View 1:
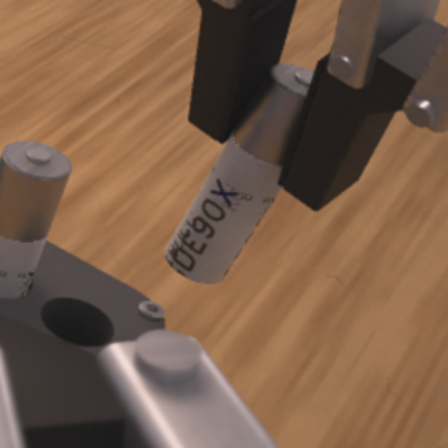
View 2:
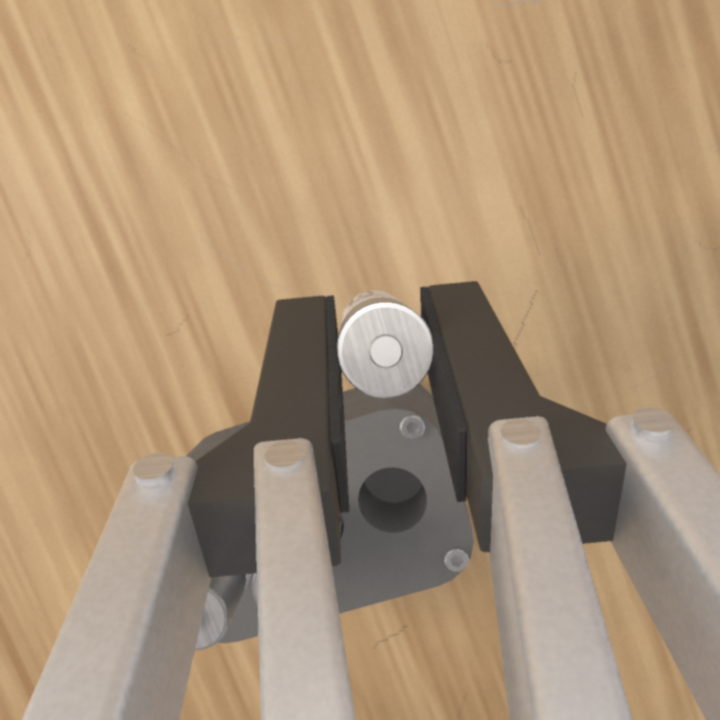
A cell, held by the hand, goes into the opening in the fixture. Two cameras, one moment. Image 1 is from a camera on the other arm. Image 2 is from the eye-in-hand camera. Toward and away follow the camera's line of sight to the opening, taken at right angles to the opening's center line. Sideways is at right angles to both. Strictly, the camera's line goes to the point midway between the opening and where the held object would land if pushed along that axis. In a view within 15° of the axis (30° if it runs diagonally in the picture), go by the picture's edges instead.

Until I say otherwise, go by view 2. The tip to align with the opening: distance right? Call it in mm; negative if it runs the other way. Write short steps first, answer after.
Tip at (374, 323), opening at (392, 500)
Gap along the axis ≈ 0.7 mm
Pushed straight in, it lands at (374, 323)
Its miss has a component of 19.5 px left
Scale that way ≈ 4.5 px/mm
Offset = 19.5 / 4.5 = 4.3 mm
Answer: 4.3

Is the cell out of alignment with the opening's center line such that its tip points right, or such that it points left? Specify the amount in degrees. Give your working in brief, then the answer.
Tip at (374, 323)
50 mm back along its center line: (385, 350)
If it were straight, that would be at (360, 363)
The difference has a component of 24.7 px right
At about 6.78 px/mm, that's 24.7 / 6.78 = 3.6 mm
Its back end leans asin(3.6 / 50) = 4° that way, so its tip points left
Answer: 4° left

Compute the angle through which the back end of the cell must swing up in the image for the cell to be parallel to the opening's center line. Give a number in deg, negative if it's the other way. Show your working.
Tip at (374, 323)
50 mm back along its center line: (385, 350)
If it were straight, that would be at (360, 363)
The difference has a component of 12.8 px up in the image
At about 6.69 px/mm, that's 12.8 / 6.69 = 1.9 mm
Its back end leans asin(1.9 / 50) = 2° that way, so its tip points down in the image
Answer: -2

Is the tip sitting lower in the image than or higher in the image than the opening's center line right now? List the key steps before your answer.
Tip at (374, 323), opening at (392, 500)
Gap along the axis ≈ 0.7 mm
Pushed straight in, it lands at (374, 323)
Its miss has a component of 176.9 px up in the image
Scale that way ≈ 4.38 px/mm
Offset = 176.9 / 4.38 = 40.4 mm
Answer: Higher
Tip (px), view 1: (193, 264)
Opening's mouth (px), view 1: (77, 321)
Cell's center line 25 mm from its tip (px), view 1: (246, 179)
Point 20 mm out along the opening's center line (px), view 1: (107, 248)
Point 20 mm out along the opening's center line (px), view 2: (391, 536)
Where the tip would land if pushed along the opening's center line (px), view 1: (192, 266)
